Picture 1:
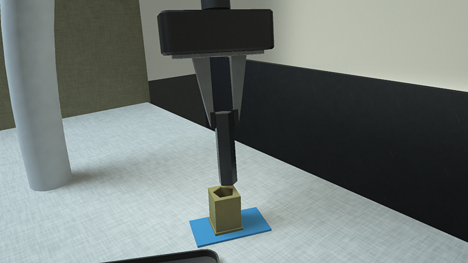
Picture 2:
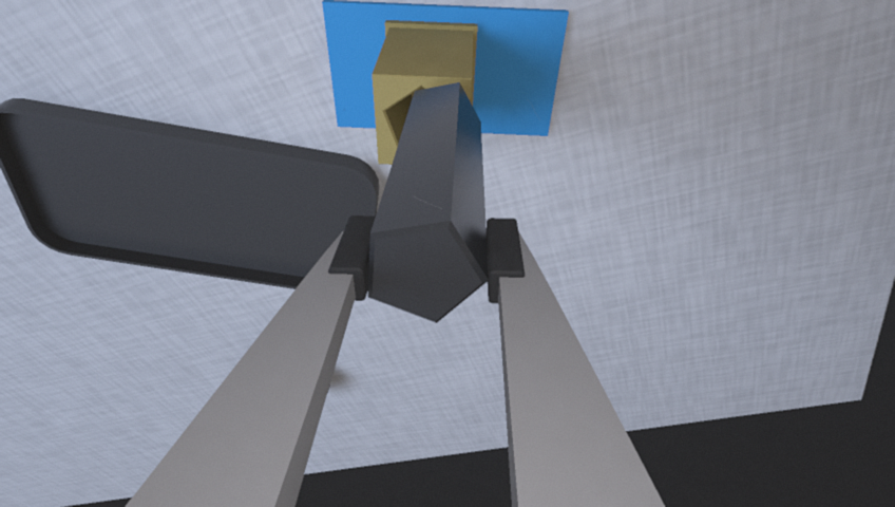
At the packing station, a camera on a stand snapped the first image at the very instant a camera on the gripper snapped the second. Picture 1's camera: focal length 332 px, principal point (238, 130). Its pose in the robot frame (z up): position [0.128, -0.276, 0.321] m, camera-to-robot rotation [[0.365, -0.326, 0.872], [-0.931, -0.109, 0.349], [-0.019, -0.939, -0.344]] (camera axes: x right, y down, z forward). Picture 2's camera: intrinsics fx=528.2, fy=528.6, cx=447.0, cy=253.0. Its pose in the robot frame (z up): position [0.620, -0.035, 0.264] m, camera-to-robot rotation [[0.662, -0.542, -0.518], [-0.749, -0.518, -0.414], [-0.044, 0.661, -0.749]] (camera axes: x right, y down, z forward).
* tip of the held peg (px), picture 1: (228, 183)
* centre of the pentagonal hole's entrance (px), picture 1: (223, 191)
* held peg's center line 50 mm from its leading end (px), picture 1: (225, 151)
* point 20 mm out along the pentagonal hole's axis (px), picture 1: (223, 180)
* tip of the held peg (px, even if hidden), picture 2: (443, 115)
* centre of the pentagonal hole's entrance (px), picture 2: (422, 124)
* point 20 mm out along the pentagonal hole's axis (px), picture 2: (418, 148)
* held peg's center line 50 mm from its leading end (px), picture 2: (436, 166)
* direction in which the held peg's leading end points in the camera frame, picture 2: [0.04, -0.54, 0.84]
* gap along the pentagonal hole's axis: 8.6 mm
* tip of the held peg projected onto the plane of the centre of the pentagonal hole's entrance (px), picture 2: (444, 106)
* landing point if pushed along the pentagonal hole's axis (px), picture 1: (228, 188)
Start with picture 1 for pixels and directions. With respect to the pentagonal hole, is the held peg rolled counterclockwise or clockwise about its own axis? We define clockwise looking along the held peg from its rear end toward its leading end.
clockwise
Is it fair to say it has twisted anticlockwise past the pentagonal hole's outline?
No
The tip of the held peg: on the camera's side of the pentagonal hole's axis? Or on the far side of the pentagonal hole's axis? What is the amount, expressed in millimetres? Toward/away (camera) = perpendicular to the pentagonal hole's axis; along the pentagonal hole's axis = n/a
far side, 10.8 mm
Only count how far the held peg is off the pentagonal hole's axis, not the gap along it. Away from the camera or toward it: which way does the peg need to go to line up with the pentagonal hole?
toward
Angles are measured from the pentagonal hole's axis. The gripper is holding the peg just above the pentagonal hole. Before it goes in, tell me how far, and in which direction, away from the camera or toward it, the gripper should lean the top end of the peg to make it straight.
8 degrees, toward the camera
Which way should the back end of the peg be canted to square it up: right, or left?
It should be canted right.
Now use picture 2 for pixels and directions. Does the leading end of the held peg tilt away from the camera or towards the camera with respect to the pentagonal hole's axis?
away
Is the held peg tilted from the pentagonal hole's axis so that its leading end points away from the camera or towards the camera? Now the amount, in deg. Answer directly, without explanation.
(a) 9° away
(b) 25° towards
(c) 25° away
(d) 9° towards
a
